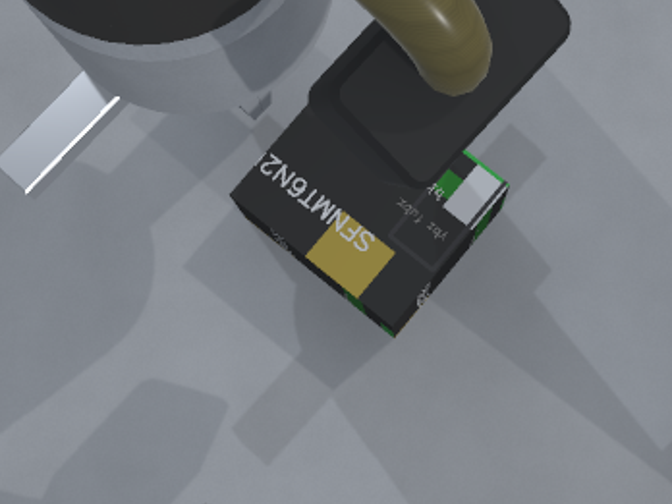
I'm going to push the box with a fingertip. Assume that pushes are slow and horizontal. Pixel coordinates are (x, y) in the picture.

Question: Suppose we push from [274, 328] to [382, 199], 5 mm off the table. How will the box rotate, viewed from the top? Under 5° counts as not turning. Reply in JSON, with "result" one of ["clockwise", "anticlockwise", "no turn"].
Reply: {"result": "no turn"}
